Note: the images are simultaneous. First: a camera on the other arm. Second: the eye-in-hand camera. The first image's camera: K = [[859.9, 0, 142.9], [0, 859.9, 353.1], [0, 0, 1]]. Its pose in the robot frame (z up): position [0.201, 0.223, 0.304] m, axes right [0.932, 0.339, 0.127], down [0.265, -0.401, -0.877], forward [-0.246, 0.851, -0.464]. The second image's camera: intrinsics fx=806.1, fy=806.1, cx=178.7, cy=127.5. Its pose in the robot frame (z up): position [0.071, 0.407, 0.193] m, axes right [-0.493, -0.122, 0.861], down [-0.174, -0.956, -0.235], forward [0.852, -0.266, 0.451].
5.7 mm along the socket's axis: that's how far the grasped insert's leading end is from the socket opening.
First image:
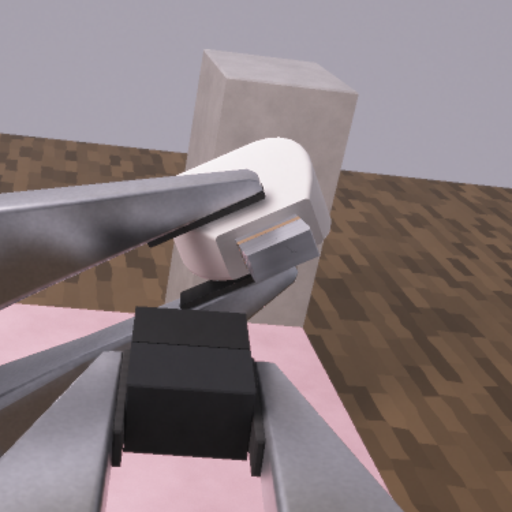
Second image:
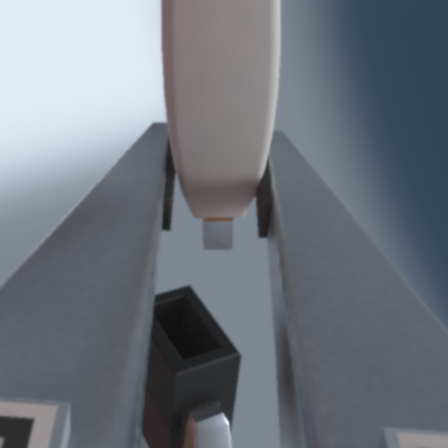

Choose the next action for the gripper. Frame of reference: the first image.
Tilt the grasped insert's tail end 7 deg to the right and 7 deg nearer to the camera, pivoting on its tip. Roll it 26 deg anticlockwise, as seen from its tail end. Shift the grasped insert 16.4 mm to the left and 10.0 mm further from the camera. Then slide it straight in.
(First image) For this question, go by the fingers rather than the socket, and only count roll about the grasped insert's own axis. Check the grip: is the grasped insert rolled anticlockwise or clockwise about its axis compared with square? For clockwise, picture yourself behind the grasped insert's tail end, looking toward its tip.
anticlockwise
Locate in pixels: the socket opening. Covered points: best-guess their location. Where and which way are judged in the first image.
(188, 339)
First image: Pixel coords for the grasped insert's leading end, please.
(283, 256)
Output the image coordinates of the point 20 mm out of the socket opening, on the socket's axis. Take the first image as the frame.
(188, 287)
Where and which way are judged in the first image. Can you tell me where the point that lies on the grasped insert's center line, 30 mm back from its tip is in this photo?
(249, 215)
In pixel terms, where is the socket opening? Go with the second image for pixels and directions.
(183, 325)
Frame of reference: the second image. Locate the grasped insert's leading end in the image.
(216, 227)
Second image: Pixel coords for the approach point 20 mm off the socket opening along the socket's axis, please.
(191, 223)
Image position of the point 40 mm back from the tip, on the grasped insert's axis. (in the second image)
(216, 29)
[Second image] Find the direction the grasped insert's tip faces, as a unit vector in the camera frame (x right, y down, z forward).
[0.03, 0.78, 0.62]
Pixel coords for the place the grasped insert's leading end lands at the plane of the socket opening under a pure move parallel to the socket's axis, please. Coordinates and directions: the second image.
(213, 253)
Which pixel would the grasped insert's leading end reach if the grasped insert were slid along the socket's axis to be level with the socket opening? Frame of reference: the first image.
(287, 270)
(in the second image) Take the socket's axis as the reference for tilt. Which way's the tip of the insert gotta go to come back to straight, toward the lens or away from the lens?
Toward
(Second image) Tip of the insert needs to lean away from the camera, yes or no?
No
